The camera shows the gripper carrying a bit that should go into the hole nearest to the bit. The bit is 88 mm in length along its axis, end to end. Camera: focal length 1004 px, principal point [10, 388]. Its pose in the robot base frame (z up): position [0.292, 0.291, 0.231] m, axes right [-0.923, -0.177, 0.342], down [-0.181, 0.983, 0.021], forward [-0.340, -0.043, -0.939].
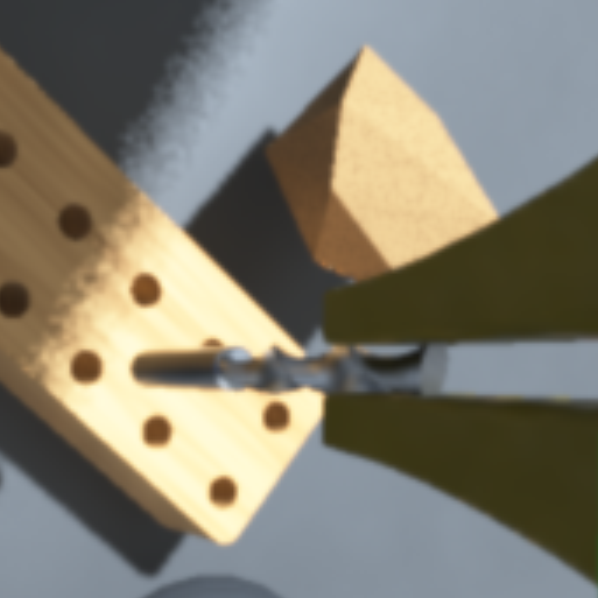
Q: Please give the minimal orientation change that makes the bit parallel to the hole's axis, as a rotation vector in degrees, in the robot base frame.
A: [1, -6, 0]
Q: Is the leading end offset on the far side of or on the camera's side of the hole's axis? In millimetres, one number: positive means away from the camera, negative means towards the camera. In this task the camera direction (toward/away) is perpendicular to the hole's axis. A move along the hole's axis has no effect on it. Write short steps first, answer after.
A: Leading end at [146, 368], hole at [86, 367]
Gap along the axis ≈ 28.5 mm
Pushed straight in, it lands at [86, 368]
Its miss has a component of 0.1 px towards the camera
Scale that way ≈ 4.09 px/mm
Offset = 0.1 / 4.09 = 0.0 mm
=> 0.0
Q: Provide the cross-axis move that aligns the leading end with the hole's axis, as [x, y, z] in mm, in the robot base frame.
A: [0.0, -0.2, 0.0]
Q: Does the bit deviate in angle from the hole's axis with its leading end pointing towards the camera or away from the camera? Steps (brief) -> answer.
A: If it were straight, the bit would be seen about 28° from end-on
It's seen about 21° from end-on
Its rear end leans 28 - 21 = 7° towards the camera, so its leading end points away from the camera
=> Away
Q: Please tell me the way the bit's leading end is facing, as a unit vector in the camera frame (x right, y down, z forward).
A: [-0.23, -0.02, 0.97]
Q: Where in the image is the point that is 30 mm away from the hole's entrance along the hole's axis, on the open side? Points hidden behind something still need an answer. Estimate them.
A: [150, 368]
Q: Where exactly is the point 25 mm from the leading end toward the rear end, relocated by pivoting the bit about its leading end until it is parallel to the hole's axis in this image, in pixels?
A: [214, 369]
